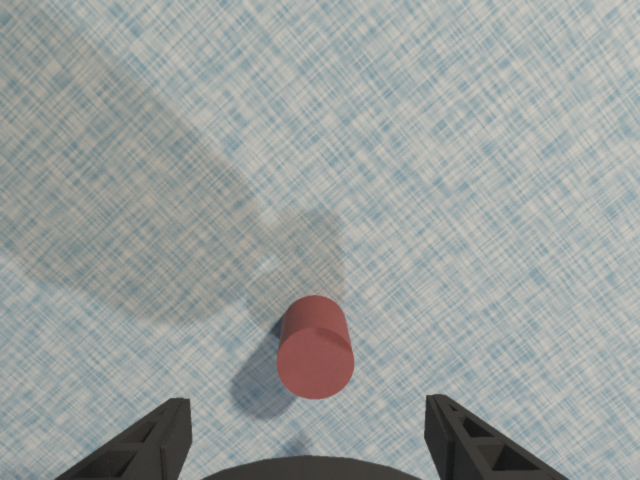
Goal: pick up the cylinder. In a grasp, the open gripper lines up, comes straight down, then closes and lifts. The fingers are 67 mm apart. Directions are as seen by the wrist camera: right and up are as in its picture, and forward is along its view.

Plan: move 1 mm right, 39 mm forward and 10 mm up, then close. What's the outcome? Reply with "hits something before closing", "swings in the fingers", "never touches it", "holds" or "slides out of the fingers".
holds

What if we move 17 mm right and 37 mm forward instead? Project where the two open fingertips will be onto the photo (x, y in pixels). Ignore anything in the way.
(265, 380) and (446, 377)

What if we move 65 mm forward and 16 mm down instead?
(234, 397) and (389, 395)
